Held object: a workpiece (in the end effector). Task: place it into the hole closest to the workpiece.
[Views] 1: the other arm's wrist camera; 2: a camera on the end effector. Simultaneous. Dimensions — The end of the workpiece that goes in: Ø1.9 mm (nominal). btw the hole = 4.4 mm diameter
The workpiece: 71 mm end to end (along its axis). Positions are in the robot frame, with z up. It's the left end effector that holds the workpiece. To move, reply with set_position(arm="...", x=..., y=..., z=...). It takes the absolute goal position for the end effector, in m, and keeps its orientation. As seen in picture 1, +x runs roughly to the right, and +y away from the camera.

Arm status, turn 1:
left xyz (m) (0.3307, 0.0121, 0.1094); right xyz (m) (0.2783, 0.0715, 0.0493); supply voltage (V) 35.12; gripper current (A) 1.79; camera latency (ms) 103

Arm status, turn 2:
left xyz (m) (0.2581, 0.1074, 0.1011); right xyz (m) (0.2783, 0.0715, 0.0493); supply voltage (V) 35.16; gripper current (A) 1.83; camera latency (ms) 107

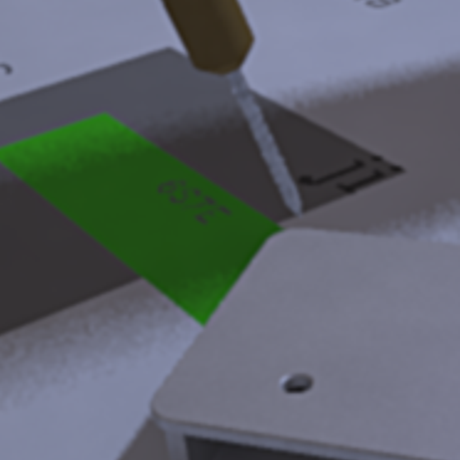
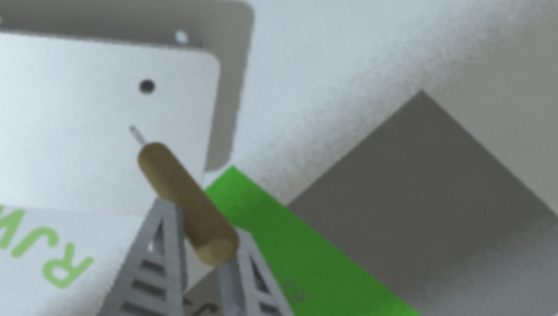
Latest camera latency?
107 ms

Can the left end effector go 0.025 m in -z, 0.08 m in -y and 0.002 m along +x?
set_position(arm="left", x=0.2601, y=0.0274, z=0.0761)
